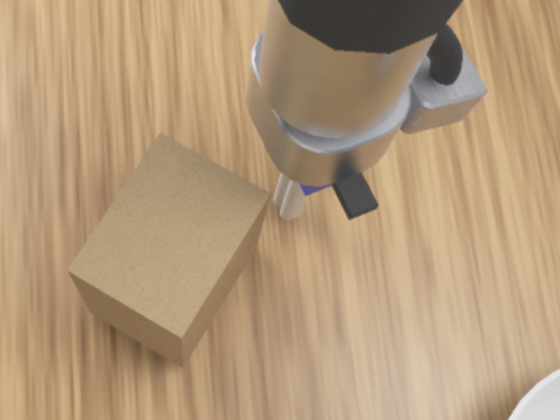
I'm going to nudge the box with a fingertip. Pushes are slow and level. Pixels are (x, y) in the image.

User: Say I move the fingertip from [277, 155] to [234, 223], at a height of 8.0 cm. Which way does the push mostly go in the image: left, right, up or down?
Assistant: down

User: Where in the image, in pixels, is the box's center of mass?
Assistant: [172, 258]

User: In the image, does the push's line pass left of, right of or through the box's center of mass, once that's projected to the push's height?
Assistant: Right of it

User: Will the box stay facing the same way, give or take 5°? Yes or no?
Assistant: No
